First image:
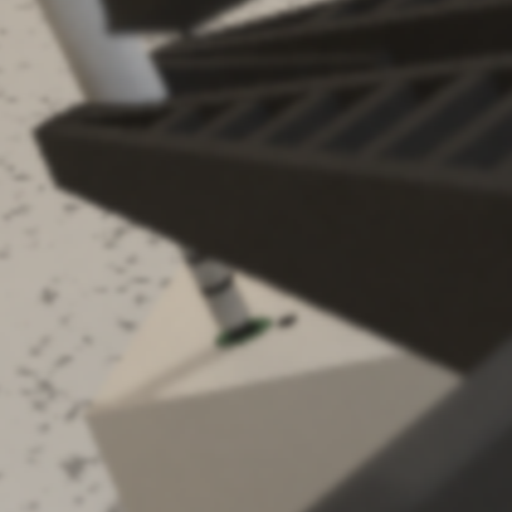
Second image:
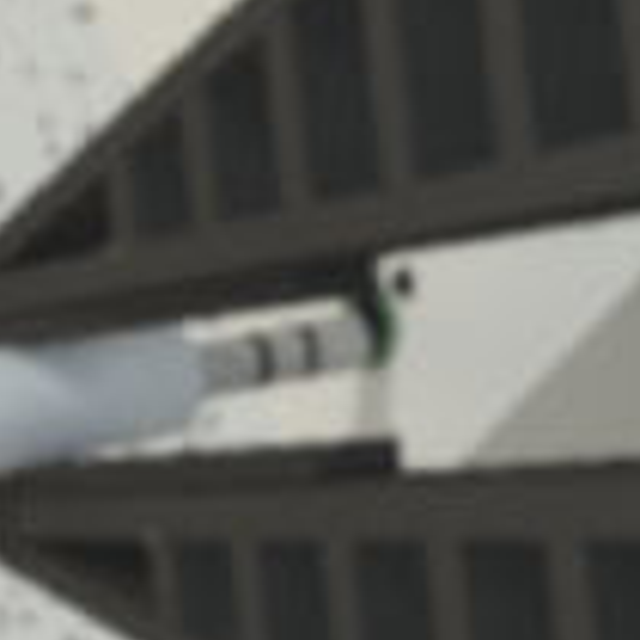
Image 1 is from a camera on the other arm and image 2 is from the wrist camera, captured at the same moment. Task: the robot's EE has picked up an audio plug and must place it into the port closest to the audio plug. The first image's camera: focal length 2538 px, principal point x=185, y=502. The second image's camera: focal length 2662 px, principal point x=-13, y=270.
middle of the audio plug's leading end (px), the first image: x=235, y=323
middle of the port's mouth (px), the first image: x=243, y=332
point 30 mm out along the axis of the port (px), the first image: x=126, y=44
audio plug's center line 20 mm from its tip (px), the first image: x=147, y=141
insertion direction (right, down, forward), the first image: [0.36, 0.83, 0.42]
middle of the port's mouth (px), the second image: x=369, y=324
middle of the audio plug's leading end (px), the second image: x=357, y=339
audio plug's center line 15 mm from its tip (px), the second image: x=157, y=380
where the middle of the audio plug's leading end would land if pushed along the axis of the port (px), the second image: x=377, y=337
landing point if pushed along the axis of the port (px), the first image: x=241, y=337
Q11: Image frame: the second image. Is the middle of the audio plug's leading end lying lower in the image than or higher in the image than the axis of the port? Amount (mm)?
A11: 0.9 mm lower
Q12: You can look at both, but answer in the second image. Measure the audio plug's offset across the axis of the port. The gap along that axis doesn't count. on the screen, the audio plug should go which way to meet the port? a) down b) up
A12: b
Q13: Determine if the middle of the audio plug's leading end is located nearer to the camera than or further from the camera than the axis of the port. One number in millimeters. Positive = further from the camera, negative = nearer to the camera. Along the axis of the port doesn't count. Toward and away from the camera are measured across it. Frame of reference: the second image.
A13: -0.6
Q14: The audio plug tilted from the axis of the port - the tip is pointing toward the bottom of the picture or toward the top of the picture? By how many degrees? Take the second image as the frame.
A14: 4 degrees up
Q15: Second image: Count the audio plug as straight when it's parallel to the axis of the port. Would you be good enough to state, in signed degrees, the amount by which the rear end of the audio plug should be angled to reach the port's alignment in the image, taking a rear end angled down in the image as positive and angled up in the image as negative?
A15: -4°
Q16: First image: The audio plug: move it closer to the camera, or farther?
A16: Farther
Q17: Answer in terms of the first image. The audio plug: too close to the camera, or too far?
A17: Too close
